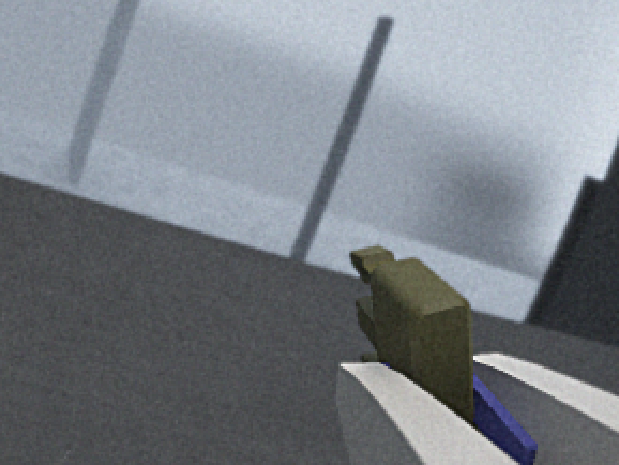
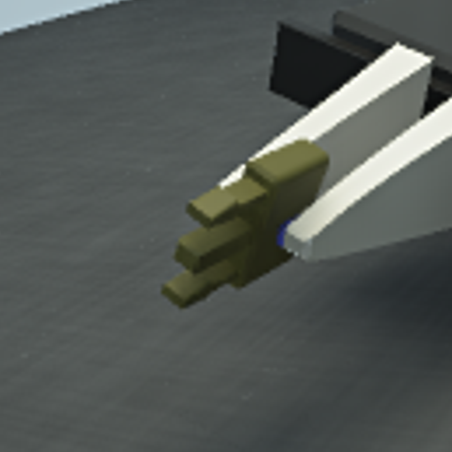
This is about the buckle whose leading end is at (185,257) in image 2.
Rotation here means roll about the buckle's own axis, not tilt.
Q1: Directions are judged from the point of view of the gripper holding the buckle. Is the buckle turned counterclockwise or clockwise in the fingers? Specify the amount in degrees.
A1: 10.9° counterclockwise

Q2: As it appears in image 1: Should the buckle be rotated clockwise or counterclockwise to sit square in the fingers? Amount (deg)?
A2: 10.9° clockwise

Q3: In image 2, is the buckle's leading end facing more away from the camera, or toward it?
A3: Toward

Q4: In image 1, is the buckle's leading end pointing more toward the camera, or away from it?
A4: Away
